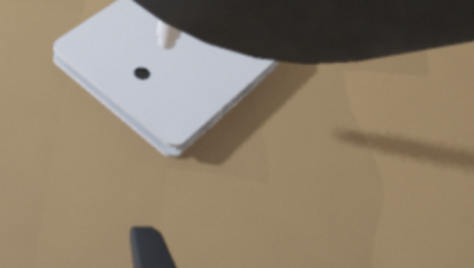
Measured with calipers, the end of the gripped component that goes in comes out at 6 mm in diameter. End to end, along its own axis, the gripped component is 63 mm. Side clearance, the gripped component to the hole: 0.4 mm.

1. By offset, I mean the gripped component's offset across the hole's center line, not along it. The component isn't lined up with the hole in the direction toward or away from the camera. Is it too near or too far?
Too near

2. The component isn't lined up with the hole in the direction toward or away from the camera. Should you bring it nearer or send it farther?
Farther

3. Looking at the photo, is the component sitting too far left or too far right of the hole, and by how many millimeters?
Too far right, 7.1 mm

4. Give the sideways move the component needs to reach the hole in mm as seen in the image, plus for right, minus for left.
-7.1 mm
